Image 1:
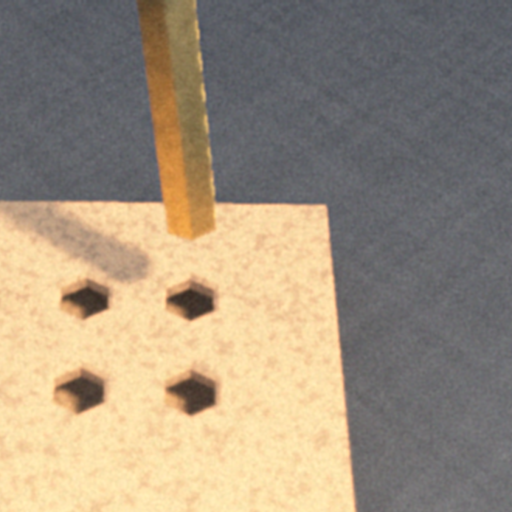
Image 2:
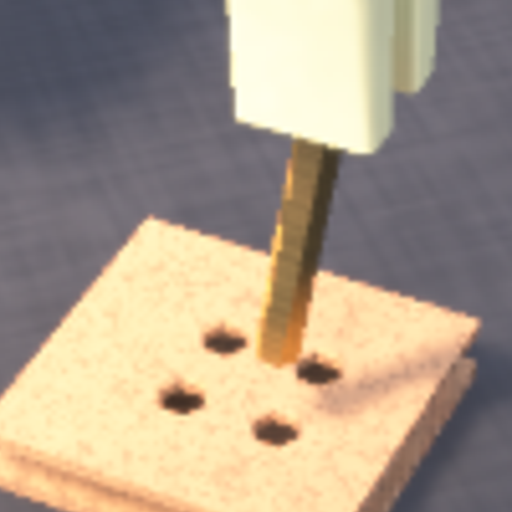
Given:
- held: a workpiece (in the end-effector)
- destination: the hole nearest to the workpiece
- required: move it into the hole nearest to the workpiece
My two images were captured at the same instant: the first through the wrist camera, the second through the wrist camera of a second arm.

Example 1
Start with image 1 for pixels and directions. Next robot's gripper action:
Tilt the workpiece's upper end 7° right and 6° to the near side, pivoting on its tip. Then slide it straight in.
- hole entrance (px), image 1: (190, 296)
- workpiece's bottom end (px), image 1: (192, 225)
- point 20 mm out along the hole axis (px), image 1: (196, 143)
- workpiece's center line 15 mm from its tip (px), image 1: (175, 84)
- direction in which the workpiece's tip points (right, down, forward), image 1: [0.12, 0.69, 0.72]
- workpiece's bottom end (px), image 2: (276, 354)
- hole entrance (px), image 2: (276, 426)
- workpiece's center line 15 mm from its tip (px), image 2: (299, 239)
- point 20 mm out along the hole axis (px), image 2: (276, 282)
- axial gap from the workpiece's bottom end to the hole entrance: 10.1 mm
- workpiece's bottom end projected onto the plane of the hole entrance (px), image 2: (276, 425)
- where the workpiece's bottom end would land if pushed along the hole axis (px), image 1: (189, 297)

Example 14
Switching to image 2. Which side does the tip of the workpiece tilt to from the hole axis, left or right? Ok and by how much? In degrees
9° left

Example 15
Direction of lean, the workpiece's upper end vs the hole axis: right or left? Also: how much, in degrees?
9° right
